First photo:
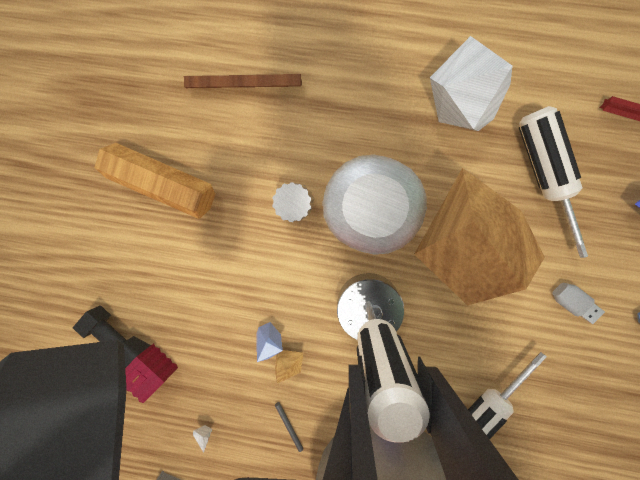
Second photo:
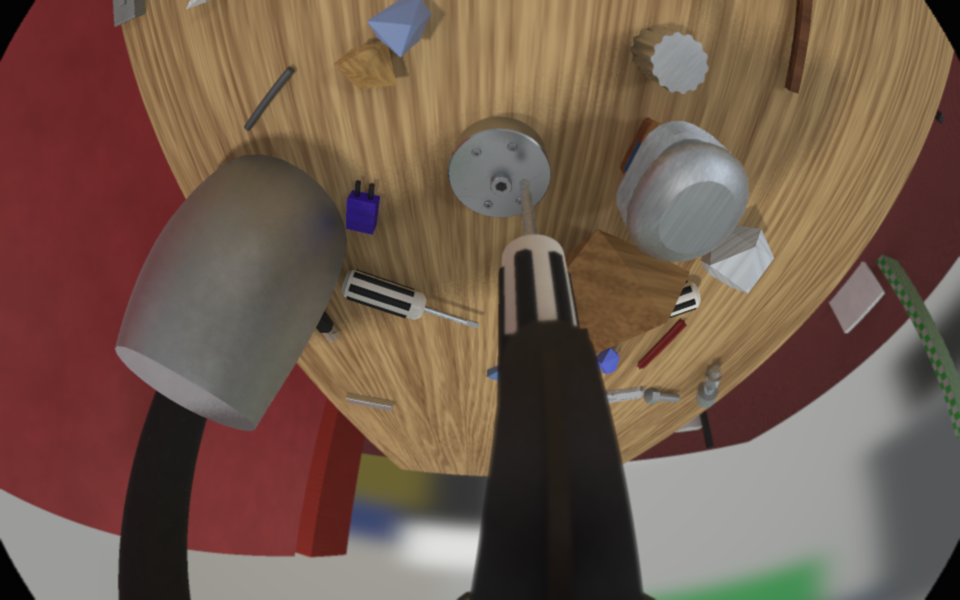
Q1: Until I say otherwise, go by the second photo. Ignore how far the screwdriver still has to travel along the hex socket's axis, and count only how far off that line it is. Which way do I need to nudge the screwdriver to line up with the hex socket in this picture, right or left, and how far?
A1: Left, 10.2 mm
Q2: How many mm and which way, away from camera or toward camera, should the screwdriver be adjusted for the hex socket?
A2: 6.4 mm away from the camera.
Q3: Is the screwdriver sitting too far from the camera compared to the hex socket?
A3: No
